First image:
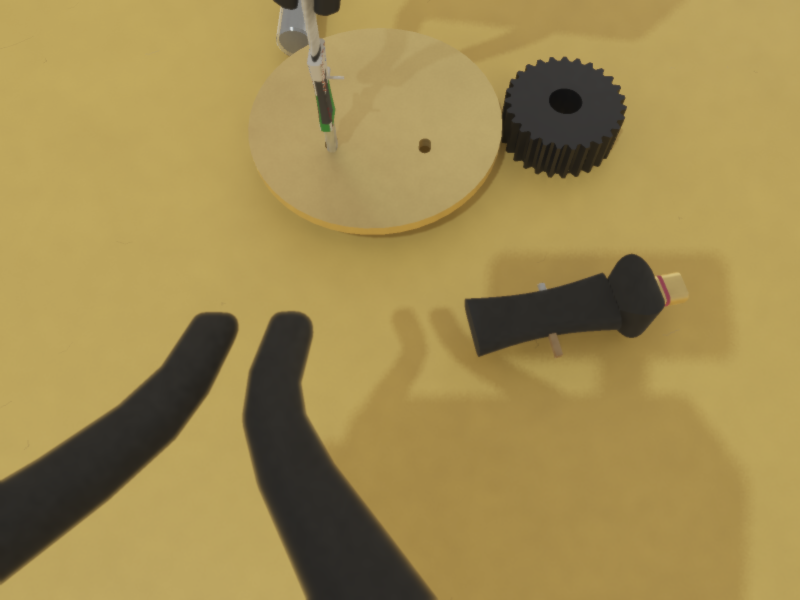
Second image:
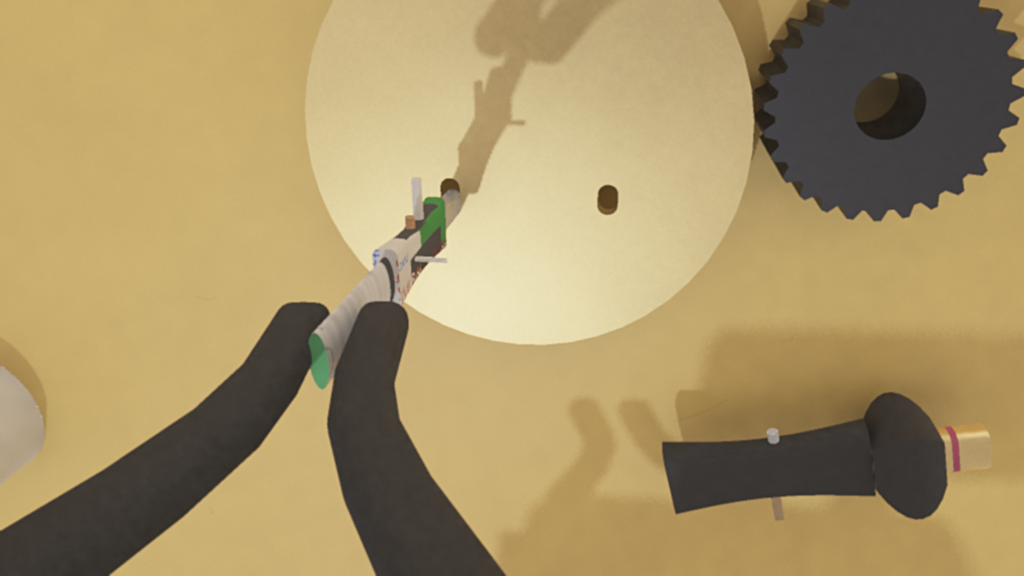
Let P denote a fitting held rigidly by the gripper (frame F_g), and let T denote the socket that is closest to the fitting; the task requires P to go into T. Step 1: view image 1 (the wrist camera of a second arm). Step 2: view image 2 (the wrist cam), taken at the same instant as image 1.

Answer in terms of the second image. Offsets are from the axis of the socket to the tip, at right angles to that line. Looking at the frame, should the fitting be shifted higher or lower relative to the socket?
Higher
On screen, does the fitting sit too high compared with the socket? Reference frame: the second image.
No
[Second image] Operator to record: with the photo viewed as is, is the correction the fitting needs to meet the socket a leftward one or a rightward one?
Leftward
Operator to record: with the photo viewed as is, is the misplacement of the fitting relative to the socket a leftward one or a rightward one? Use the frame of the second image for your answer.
Rightward
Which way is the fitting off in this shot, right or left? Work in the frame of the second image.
It's off to the right.
